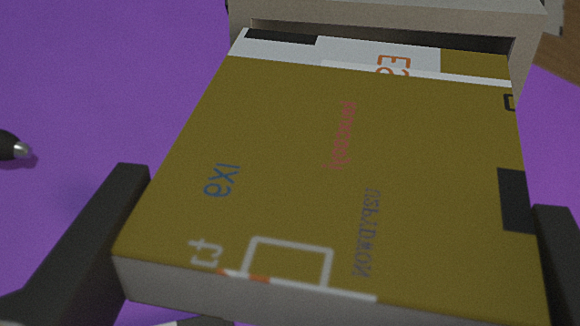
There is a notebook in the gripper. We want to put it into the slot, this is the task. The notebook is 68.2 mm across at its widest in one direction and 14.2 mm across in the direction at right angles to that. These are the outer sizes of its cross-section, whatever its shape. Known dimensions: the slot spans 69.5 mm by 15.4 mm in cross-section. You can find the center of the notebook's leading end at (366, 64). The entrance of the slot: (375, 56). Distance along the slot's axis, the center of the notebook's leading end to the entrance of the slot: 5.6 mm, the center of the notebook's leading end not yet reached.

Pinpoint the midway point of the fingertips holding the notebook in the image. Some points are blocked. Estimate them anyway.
(330, 217)
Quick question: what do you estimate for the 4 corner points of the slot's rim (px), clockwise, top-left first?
(251, 20), (514, 38), (496, 92), (253, 72)
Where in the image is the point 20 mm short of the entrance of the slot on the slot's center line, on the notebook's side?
(375, 90)
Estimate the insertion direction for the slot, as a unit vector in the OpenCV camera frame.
[0.14, -0.66, 0.74]
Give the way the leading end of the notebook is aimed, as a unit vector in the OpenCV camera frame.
[0.22, -0.70, 0.68]
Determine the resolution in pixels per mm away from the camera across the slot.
3.5
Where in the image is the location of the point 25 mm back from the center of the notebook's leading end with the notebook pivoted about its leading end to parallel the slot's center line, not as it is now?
(364, 111)
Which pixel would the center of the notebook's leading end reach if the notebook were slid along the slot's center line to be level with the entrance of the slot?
(367, 56)
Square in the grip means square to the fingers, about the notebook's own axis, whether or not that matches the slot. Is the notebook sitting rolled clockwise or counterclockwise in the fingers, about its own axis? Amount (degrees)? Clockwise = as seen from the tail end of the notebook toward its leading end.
0 deg
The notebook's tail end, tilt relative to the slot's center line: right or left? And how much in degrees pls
5 deg left
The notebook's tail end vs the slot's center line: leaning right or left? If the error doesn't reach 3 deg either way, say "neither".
Left
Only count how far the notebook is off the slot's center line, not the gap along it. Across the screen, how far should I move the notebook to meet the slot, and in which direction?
2.4 mm to the right
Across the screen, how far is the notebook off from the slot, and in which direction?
2.4 mm to the left
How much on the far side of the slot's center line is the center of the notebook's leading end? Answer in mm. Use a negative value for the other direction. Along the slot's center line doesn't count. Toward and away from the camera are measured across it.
-0.2
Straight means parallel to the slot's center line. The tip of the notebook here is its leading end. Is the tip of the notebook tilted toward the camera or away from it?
toward
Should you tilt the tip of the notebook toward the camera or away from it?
away
